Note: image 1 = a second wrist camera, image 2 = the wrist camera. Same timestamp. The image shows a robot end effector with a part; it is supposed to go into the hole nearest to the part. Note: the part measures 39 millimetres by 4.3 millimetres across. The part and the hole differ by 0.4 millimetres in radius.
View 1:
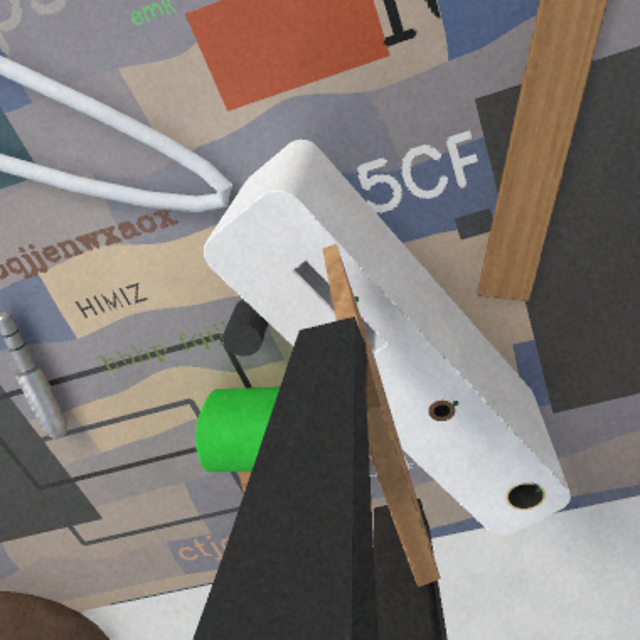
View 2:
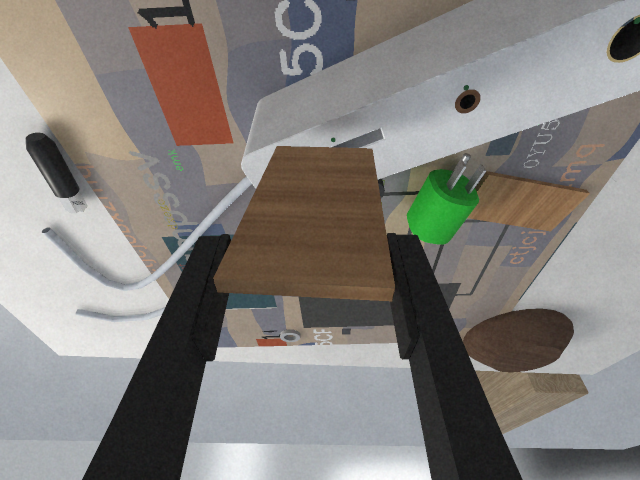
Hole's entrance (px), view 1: (341, 309)
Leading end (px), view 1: (349, 303)
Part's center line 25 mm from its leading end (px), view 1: (359, 343)
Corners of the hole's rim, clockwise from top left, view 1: (293, 271), (306, 261), (386, 344), (374, 352)
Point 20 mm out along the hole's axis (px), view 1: (337, 346)
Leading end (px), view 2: (324, 152)
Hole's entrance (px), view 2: (338, 150)
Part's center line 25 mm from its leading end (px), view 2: (320, 178)
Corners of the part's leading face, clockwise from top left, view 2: (276, 145), (372, 148), (371, 158), (277, 155)
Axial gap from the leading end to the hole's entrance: 8.6 mm
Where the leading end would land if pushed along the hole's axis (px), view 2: (323, 141)
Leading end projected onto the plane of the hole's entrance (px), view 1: (350, 289)

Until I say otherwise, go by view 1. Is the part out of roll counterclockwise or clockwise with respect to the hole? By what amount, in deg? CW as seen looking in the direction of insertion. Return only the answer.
23° clockwise

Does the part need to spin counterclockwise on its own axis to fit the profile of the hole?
Yes

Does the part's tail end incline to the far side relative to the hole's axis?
No

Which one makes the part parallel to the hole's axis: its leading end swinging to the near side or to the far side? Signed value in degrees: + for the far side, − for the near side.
-8

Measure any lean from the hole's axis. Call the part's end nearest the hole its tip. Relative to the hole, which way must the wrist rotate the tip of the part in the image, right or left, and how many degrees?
Right, 8 degrees

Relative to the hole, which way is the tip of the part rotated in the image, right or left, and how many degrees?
Left, 8 degrees

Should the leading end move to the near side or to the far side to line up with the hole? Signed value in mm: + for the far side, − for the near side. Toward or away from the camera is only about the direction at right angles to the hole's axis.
7.7

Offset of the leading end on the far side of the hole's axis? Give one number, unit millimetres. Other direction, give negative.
-7.7

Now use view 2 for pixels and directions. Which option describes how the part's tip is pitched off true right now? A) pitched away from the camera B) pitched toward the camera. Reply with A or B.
A

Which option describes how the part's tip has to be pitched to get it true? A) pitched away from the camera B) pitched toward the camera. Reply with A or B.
B
